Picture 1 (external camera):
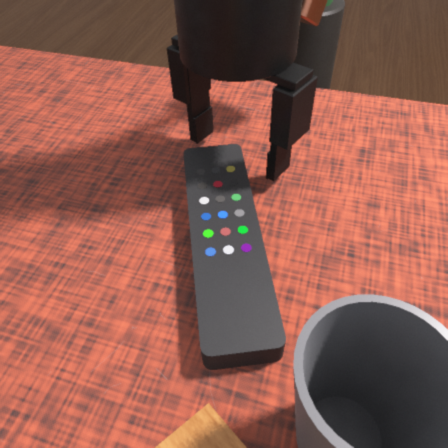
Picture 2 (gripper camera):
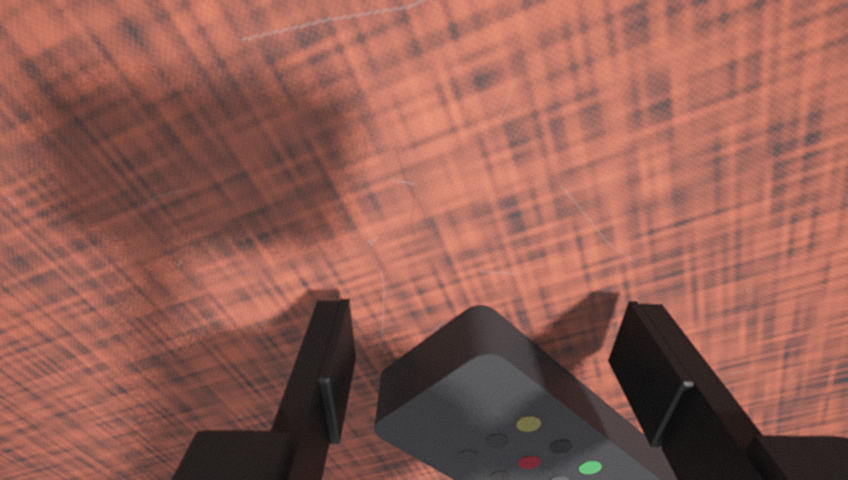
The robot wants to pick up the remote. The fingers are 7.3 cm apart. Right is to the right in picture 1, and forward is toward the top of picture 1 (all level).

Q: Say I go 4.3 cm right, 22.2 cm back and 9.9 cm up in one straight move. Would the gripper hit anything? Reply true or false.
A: true
